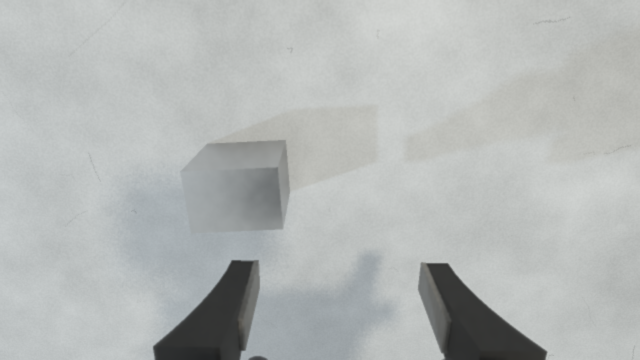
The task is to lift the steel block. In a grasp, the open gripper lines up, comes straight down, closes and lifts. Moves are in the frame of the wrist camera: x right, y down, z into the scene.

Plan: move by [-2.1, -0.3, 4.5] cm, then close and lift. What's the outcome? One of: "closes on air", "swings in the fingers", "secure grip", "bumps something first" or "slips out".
closes on air

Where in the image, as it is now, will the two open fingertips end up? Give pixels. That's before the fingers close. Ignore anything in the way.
[223, 240] and [340, 241]

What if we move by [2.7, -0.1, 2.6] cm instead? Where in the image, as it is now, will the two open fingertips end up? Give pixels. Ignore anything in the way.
[344, 255] and [475, 257]

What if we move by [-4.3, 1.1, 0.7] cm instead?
[123, 302] and [274, 304]

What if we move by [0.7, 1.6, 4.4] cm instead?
[292, 288] and [410, 290]

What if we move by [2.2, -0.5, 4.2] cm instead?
[329, 236] and [448, 238]

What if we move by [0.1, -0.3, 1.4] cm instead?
[270, 254] and [413, 256]

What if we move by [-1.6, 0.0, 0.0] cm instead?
[206, 273] and [365, 275]
